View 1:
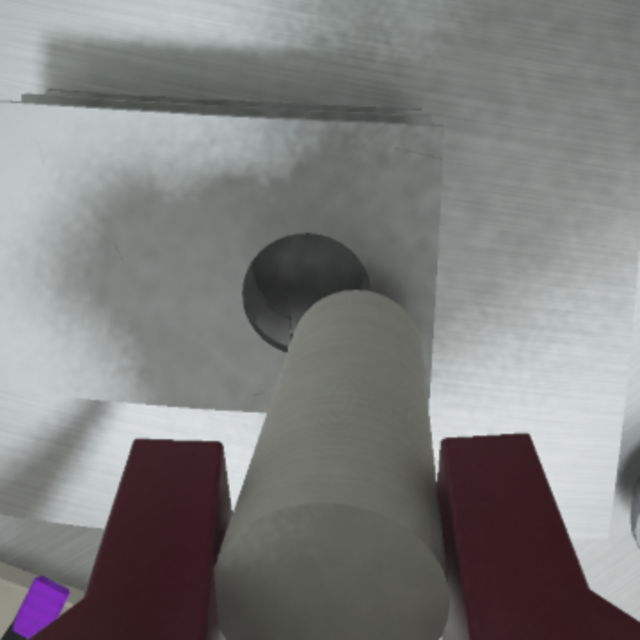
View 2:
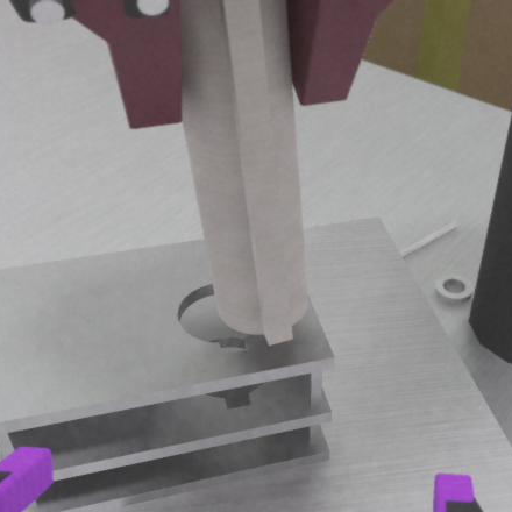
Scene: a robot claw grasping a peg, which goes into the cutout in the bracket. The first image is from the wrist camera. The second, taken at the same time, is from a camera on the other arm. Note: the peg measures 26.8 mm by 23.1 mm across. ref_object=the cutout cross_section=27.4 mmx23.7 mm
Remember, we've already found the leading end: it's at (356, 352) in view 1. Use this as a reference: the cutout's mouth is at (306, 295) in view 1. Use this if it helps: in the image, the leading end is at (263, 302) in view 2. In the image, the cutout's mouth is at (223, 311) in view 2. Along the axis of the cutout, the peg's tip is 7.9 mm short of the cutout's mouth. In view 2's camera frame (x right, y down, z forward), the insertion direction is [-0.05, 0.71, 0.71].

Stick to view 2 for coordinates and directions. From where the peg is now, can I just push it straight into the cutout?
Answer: Not yet. Swing the peg's rear end 4° to the right, pivoting on its leading end. Roll it 3° clockwise, as seen from its rear end. Move the peg 10.4 mm to the left and 6.3 mm further from the camera. Then push it straight in.
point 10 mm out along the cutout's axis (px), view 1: (305, 311)
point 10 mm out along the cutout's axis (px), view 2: (220, 282)
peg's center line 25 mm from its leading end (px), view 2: (252, 222)
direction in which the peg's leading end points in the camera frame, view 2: [0.02, 0.70, 0.72]
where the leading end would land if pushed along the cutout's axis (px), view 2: (264, 325)
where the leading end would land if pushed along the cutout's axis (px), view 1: (355, 338)
